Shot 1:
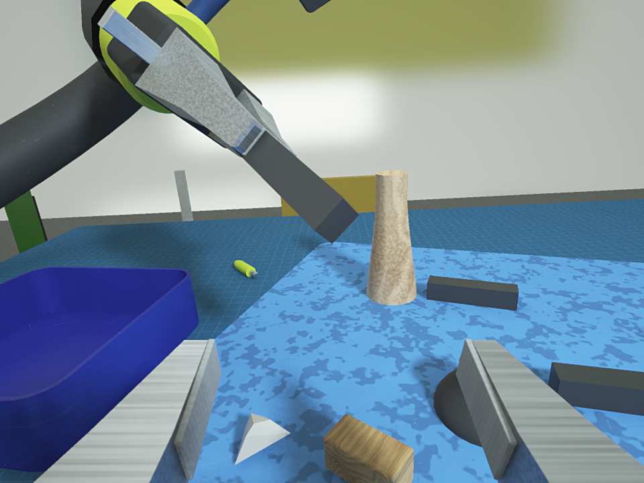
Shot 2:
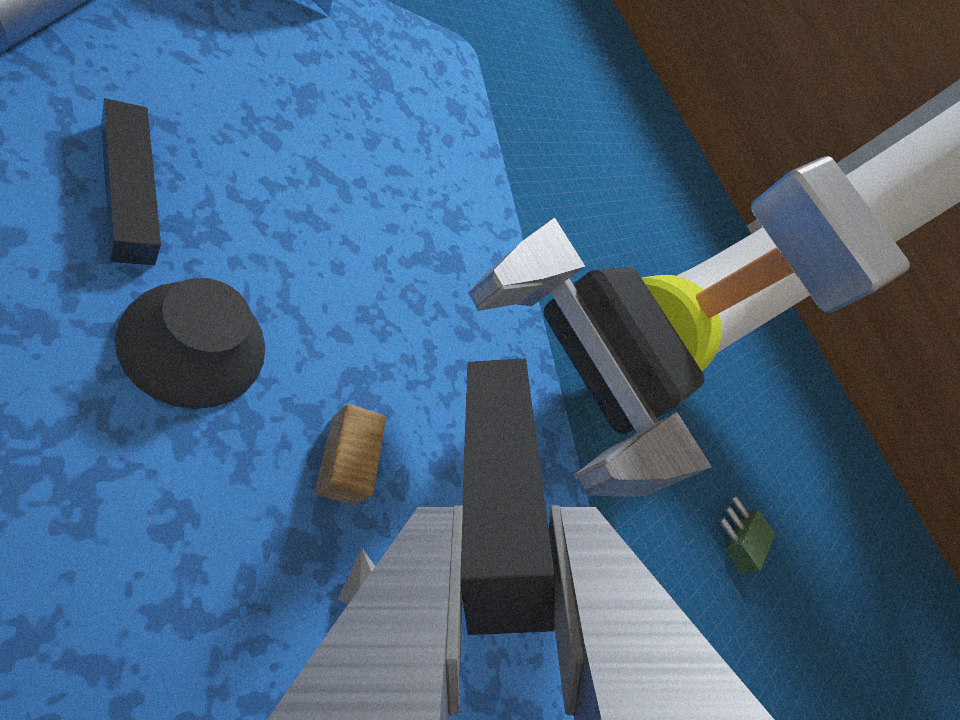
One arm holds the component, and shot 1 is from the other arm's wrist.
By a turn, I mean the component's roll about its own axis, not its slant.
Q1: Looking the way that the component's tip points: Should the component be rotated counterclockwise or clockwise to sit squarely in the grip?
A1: clockwise
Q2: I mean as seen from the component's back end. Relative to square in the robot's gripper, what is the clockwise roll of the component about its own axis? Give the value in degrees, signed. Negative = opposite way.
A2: -4
